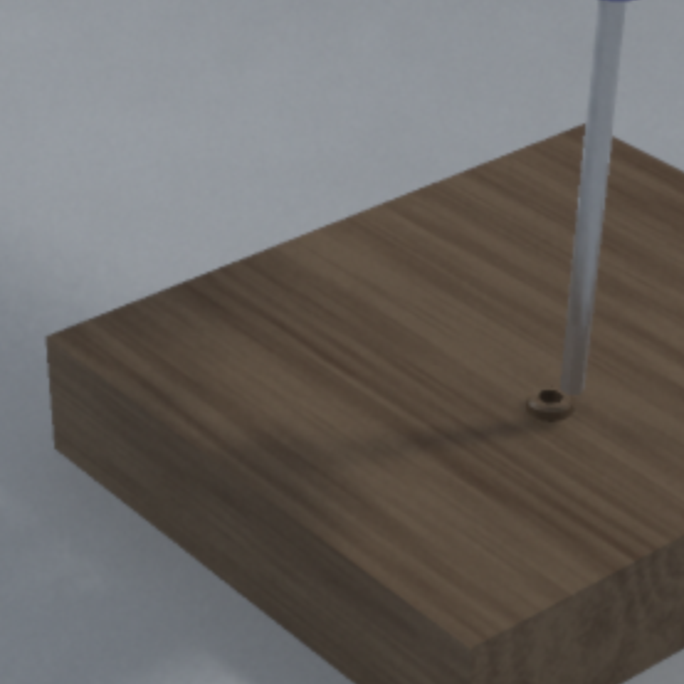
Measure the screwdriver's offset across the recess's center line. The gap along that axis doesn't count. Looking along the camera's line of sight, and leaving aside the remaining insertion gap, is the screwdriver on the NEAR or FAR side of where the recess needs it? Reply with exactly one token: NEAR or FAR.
NEAR

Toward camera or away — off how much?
3 mm toward the camera.

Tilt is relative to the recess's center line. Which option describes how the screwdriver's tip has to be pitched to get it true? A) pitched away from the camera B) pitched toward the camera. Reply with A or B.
B

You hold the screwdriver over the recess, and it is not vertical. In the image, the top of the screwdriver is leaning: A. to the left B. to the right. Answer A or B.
B

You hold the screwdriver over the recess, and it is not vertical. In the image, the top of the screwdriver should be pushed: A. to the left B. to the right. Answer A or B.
A

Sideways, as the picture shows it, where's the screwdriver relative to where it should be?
Too far right

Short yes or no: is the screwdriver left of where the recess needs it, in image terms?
No

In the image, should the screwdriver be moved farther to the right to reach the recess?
No
